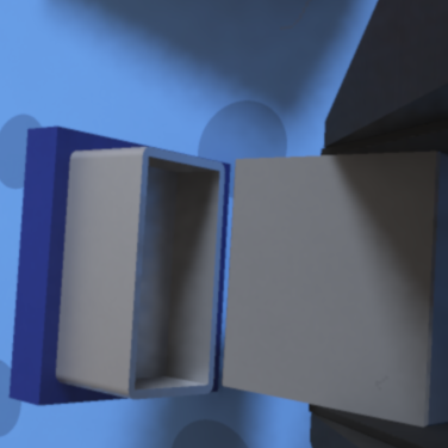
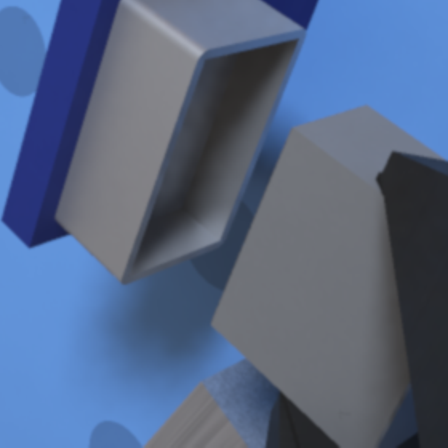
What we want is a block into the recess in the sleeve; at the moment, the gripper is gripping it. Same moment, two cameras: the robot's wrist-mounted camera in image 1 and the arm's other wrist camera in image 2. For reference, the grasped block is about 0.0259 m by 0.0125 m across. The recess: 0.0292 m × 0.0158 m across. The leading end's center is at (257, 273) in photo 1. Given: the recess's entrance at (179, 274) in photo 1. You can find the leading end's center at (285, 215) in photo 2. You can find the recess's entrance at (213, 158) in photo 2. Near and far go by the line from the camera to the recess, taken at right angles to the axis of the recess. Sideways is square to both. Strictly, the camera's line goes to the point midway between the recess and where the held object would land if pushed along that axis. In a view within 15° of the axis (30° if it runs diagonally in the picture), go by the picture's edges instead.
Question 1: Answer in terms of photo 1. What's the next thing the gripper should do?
It's lined up and straight, so push it straight in.
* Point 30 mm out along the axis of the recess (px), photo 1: (428, 295)
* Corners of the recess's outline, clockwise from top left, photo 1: (148, 156), (220, 170), (208, 384), (134, 389)
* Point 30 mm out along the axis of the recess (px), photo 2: (427, 331)
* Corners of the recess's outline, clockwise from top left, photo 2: (205, 59), (299, 38), (219, 240), (128, 276)
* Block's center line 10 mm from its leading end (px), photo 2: (358, 274)
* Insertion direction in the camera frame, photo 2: [-0.64, -0.51, 0.57]
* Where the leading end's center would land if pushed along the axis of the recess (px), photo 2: (210, 154)
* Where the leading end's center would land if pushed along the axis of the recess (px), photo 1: (175, 267)

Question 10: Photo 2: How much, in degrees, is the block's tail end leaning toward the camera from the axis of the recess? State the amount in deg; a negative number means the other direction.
0.1
